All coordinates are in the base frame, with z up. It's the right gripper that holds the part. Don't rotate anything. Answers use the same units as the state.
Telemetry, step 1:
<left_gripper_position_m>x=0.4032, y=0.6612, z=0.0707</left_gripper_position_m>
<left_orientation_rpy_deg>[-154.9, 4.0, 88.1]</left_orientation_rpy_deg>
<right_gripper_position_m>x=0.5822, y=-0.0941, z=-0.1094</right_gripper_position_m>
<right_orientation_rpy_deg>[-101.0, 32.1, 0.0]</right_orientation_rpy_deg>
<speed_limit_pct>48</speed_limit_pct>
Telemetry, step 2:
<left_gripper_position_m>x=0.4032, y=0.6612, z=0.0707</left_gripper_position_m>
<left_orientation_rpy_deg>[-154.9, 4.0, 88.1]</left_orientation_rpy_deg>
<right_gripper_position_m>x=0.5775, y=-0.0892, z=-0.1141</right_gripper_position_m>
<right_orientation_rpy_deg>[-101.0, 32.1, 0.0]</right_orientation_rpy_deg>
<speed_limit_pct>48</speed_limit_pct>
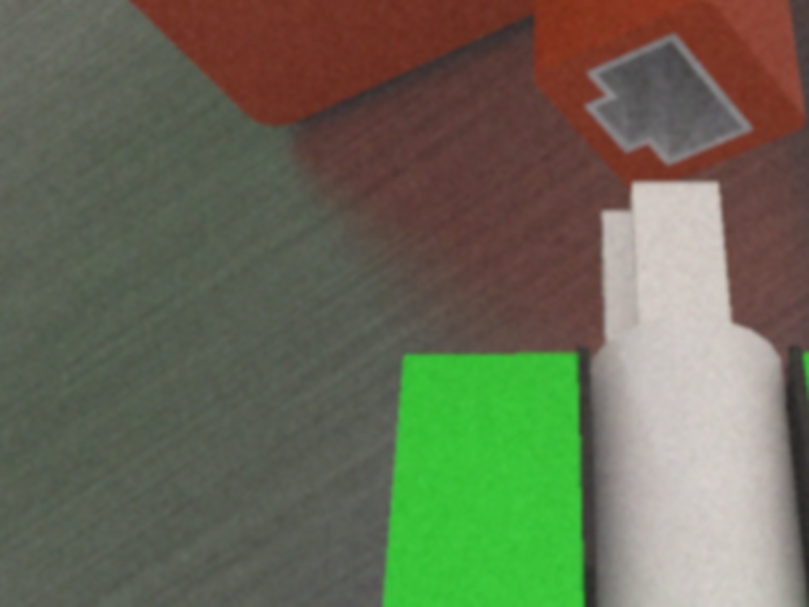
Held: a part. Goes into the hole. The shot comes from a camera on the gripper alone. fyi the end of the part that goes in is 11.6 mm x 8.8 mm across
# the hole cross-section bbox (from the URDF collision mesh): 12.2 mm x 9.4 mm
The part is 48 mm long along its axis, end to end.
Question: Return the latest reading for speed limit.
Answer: 48%
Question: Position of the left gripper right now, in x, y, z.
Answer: x=0.4032, y=0.6612, z=0.0707
